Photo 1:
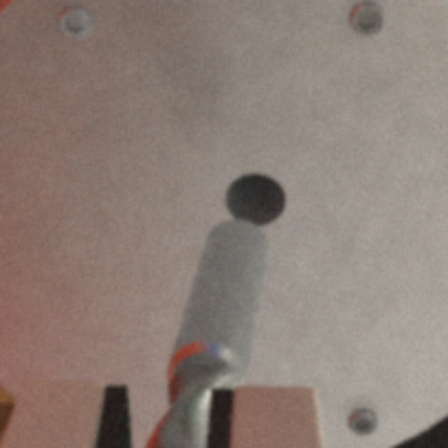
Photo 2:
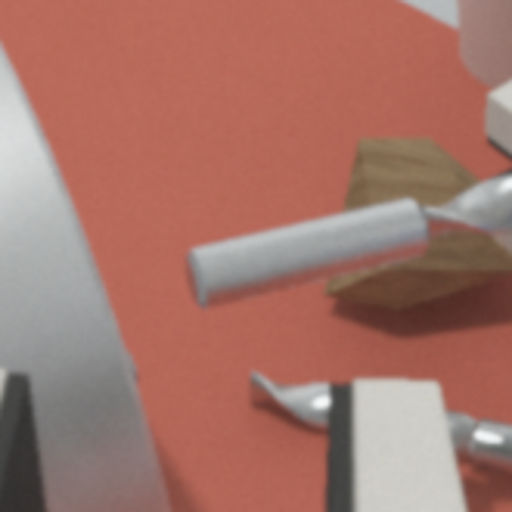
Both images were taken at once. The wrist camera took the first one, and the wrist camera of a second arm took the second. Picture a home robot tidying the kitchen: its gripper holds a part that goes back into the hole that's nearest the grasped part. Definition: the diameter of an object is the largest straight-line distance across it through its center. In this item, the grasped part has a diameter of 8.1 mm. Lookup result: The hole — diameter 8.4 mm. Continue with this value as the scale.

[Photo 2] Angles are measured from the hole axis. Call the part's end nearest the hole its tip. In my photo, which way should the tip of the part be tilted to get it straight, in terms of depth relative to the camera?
Toward the camera

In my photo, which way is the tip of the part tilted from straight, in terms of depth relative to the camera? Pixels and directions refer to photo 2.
Away from the camera

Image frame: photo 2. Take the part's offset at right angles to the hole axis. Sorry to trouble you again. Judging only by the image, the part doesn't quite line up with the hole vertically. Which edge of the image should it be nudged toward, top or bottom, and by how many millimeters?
Top, 3.5 mm

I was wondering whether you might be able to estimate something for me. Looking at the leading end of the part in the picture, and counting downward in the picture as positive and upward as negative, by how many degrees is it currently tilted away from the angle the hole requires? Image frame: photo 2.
-7.4°

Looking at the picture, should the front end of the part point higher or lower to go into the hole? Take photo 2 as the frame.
lower

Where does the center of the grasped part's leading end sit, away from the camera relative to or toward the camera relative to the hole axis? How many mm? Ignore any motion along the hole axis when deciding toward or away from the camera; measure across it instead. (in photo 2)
toward, 1.4 mm
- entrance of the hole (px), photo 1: (255, 200)
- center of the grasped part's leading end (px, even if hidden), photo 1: (237, 246)
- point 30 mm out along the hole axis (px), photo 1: (245, 330)
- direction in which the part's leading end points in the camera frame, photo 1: [0.09, -0.36, 0.93]
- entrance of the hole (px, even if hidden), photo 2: (55, 302)
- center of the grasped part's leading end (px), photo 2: (191, 280)
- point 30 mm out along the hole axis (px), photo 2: (267, 223)
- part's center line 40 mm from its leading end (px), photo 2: (472, 213)
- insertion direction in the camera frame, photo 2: [-0.90, 0.32, -0.31]
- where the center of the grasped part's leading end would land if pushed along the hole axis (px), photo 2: (66, 328)
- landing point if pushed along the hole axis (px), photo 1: (244, 177)
